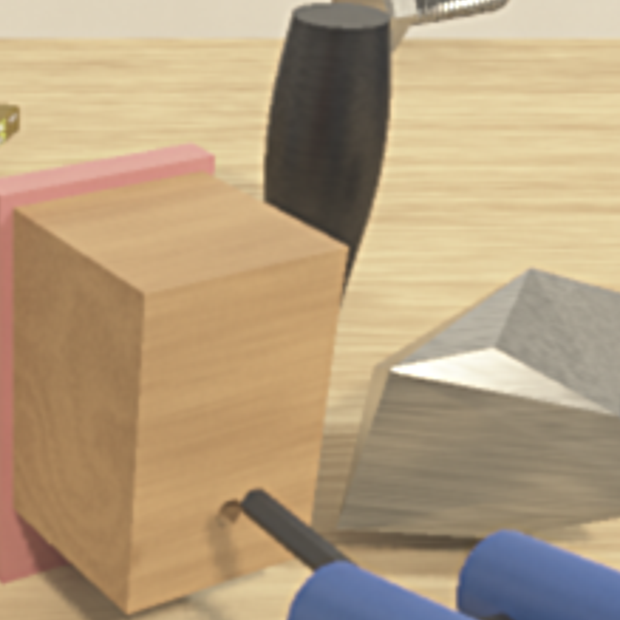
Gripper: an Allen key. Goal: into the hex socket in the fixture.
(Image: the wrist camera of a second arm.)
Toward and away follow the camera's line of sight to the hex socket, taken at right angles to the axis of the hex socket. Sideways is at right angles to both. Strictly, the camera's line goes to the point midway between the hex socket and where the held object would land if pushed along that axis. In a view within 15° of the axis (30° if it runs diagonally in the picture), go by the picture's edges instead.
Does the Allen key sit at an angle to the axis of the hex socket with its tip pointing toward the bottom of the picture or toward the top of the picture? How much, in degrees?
up, 2°

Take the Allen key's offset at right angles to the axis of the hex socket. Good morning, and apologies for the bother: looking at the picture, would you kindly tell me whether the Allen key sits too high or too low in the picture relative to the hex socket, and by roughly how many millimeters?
Too high, by 3.0 mm

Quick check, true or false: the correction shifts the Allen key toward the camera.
False

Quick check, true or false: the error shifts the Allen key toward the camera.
True

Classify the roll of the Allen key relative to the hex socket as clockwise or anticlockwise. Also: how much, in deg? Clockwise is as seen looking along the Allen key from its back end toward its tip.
Hard to tell from this view: somewhere between 31° clockwise and 3° anticlockwise. I'd look again from closer, or from another side.

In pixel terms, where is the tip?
[251, 499]

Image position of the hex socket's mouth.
[229, 513]

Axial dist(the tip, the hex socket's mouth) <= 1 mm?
no

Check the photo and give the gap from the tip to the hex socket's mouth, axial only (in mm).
11.3 mm

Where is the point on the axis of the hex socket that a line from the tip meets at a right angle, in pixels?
[281, 554]

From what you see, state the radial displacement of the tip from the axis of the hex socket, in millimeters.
11.4 mm
